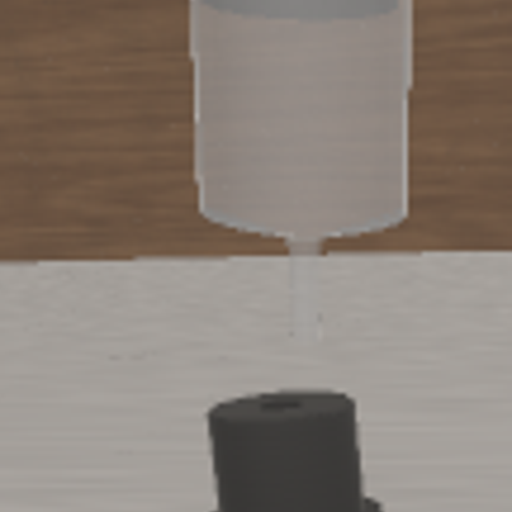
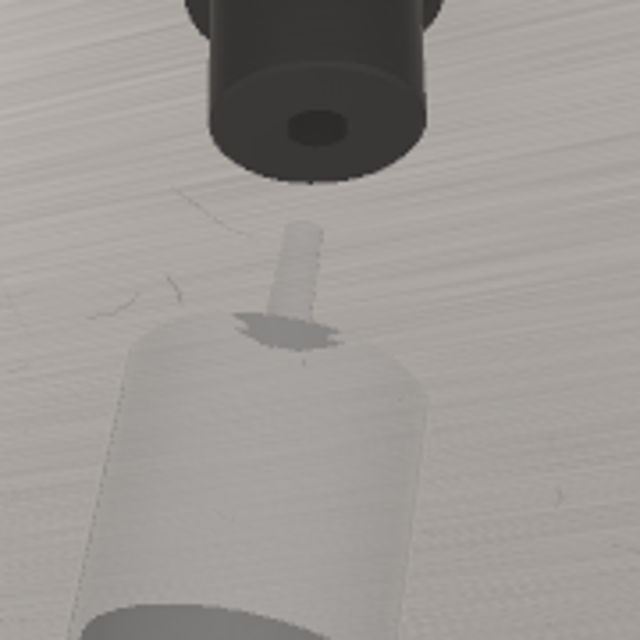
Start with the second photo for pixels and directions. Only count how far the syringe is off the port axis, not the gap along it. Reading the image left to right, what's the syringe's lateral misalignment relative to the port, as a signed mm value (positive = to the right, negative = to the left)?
-1 mm

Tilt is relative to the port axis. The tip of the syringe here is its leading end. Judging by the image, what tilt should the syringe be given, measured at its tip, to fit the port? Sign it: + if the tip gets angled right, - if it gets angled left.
-9°

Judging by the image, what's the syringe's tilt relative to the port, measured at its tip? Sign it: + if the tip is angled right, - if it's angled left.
9°

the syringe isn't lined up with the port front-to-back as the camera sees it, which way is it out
back, away from the camera

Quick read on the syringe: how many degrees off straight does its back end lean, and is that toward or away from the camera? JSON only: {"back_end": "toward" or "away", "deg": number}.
{"back_end": "toward", "deg": 3}

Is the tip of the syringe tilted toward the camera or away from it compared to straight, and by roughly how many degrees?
Away from the camera, 3°

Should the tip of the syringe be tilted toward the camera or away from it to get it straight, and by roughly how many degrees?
Toward the camera, 3°
